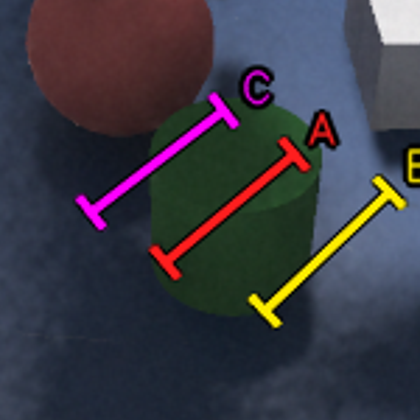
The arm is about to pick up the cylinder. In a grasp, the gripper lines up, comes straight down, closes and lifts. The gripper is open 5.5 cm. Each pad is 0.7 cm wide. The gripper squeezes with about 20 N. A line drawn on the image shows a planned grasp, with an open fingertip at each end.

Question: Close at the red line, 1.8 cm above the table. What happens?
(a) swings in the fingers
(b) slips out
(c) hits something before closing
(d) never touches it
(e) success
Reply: e
